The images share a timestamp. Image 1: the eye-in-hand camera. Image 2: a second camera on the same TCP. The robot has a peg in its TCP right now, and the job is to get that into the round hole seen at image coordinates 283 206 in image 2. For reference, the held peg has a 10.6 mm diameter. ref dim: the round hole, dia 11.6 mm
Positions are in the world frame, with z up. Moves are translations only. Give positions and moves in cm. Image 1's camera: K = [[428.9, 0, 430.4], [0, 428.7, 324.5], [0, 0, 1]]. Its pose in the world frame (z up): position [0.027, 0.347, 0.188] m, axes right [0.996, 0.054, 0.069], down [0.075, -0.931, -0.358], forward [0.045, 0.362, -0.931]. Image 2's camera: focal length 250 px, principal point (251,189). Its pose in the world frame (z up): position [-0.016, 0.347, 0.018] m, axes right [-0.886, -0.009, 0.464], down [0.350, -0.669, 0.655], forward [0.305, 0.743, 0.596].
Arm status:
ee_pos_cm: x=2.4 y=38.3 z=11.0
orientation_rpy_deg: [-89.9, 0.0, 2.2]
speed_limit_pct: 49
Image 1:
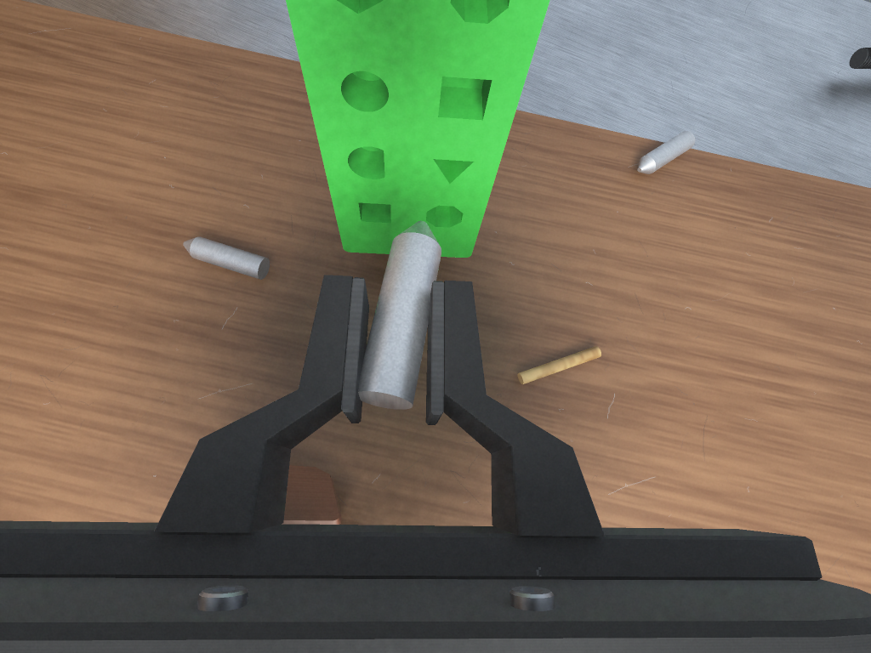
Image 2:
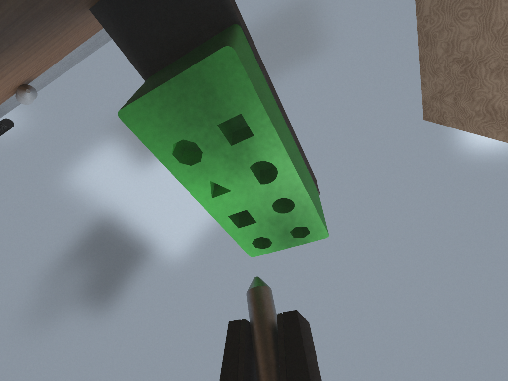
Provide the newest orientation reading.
[-89.9, 0.0, 2.2]

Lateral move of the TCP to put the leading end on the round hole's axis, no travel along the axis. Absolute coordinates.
x=0.9 y=38.2 z=11.1
